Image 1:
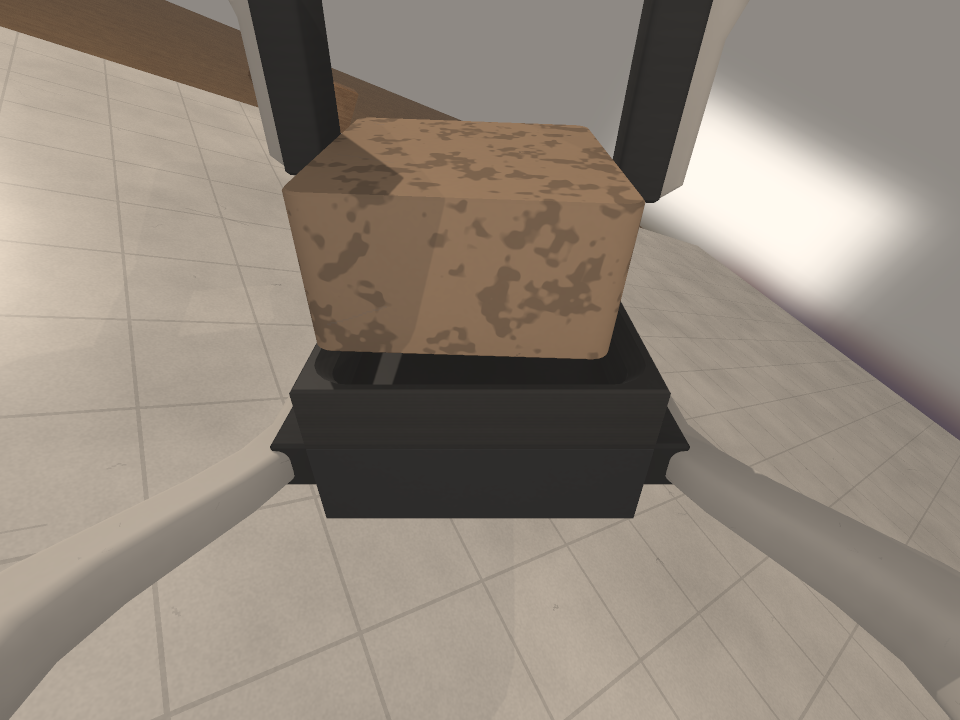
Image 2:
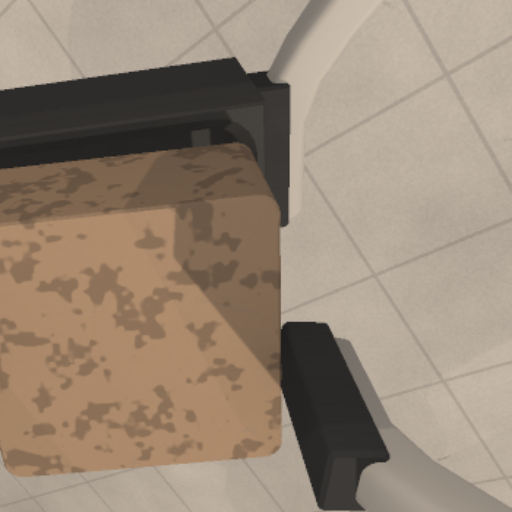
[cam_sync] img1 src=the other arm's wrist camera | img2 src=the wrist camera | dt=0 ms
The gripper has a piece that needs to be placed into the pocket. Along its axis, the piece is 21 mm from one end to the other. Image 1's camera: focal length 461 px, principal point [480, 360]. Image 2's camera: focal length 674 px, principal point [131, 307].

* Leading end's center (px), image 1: [467, 284]
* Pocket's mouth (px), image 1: [479, 302]
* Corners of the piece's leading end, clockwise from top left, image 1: [371, 232], [569, 239], [611, 361], [312, 351]
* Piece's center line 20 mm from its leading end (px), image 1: [469, 155]
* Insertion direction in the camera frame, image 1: [0.00, 0.82, 0.57]
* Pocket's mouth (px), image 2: [115, 275]
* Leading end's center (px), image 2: [128, 279]
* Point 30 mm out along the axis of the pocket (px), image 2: [119, 399]
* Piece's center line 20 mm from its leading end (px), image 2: [126, 352]
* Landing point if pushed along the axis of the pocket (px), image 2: [127, 266]
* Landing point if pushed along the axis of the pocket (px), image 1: [467, 305]
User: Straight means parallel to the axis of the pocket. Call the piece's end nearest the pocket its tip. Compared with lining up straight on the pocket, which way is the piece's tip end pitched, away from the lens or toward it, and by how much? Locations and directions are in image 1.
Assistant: Away from the lens, 3°
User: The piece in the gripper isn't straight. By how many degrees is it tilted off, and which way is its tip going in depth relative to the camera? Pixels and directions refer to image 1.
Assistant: 3°, tip away from the camera
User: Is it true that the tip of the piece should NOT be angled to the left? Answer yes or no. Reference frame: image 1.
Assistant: yes
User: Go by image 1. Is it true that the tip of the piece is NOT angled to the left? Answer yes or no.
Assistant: no
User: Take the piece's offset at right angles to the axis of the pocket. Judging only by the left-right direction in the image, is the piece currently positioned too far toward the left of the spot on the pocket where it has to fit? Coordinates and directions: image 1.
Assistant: Yes
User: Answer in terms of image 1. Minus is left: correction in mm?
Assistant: 2.1 mm
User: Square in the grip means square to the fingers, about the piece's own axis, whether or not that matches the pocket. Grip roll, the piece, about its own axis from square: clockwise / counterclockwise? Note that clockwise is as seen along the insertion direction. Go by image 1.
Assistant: Counterclockwise
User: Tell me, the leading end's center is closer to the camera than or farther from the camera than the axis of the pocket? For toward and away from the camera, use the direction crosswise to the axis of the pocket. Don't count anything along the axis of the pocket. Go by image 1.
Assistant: Closer
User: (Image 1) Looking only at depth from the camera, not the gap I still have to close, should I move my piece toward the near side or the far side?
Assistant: Toward the far side.
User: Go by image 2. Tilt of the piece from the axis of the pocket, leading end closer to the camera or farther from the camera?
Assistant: Farther
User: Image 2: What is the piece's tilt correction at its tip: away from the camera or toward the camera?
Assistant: The tip needs 3° toward the camera.
